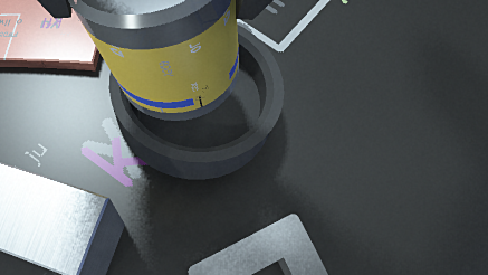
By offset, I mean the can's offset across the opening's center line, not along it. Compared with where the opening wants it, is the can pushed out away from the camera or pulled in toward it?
Pushed out
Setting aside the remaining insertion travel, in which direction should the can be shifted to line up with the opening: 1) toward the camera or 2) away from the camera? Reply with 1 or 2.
1
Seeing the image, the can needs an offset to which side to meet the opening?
The right
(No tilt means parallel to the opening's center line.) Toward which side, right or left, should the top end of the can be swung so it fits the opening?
right
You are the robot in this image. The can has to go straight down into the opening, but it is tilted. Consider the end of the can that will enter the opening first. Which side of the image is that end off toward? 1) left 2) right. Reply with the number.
2
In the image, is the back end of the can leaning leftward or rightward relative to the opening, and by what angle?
Leftward, 9°
